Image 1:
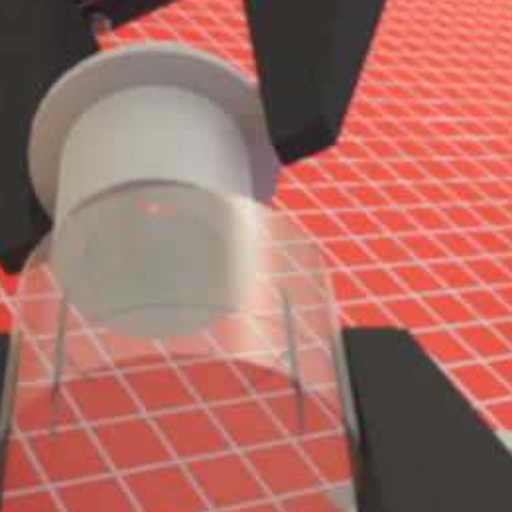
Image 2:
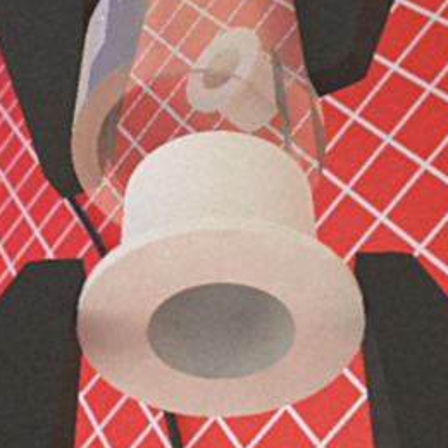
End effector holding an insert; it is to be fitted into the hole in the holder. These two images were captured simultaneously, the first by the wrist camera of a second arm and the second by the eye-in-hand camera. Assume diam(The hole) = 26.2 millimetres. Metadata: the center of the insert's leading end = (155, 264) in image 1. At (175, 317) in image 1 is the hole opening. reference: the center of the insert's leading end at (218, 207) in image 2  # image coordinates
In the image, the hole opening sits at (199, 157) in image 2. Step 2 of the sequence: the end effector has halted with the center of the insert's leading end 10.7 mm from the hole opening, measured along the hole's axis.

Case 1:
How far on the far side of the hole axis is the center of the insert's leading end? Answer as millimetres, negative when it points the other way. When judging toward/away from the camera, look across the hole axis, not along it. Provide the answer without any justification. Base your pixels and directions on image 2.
-0.1
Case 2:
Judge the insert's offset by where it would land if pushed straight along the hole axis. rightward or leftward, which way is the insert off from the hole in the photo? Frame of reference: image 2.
rightward
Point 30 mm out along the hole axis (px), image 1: (172, 165)
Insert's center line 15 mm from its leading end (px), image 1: (155, 191)
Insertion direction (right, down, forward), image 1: [0.01, 0.73, -0.68]
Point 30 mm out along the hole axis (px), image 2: (199, 315)
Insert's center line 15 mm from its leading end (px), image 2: (220, 288)
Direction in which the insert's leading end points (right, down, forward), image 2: [-0.03, -0.75, 0.66]
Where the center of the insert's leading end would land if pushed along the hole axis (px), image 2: (217, 156)
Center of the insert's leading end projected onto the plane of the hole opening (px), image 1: (154, 325)
